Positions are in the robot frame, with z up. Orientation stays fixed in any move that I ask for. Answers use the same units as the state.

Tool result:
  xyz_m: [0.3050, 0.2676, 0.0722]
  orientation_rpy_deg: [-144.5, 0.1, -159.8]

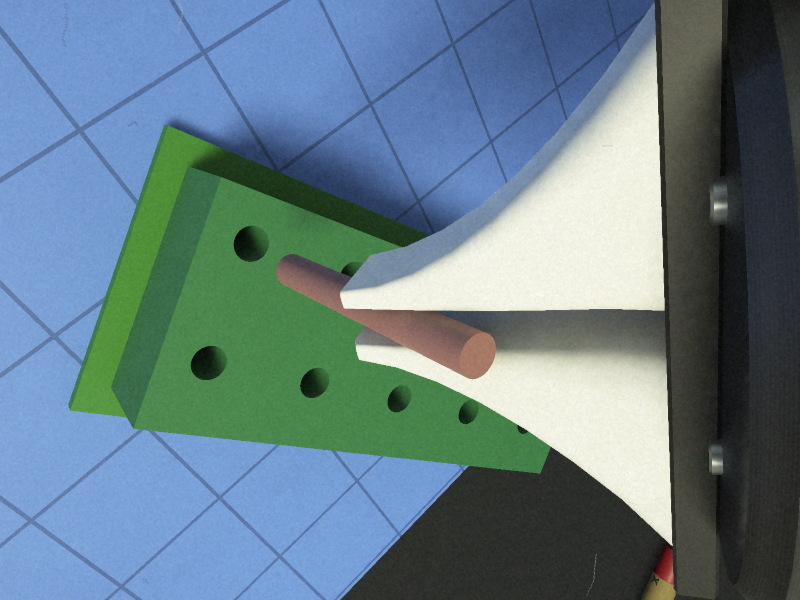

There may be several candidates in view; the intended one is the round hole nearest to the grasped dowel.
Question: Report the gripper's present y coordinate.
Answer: 0.2676 m
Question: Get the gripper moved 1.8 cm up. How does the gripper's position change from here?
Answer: [0.0000, 0.0000, 0.0180]
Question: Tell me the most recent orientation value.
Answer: [-144.5, 0.1, -159.8]
